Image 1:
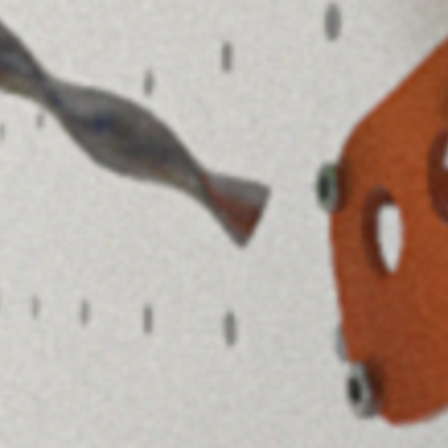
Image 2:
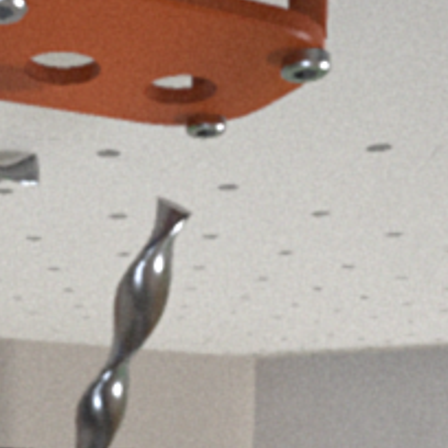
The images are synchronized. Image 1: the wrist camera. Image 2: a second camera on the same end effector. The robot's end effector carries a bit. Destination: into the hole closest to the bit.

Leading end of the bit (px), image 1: (256, 217)
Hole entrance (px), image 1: (380, 230)
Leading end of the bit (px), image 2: (174, 205)
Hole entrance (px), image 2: (180, 90)
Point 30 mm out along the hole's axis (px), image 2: (175, 308)
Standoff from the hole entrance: 15.2 mm
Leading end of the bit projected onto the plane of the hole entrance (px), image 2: (176, 96)
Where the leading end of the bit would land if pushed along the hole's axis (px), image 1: (376, 216)
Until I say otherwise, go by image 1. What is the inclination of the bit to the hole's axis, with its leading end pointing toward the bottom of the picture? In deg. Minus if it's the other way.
29
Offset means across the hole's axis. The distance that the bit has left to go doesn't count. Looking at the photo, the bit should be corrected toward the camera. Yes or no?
Yes
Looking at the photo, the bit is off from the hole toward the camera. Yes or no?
No
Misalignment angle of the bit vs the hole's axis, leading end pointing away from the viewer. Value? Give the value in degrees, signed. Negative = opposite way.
-3
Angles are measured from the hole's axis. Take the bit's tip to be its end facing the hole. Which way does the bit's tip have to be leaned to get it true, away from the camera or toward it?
Away
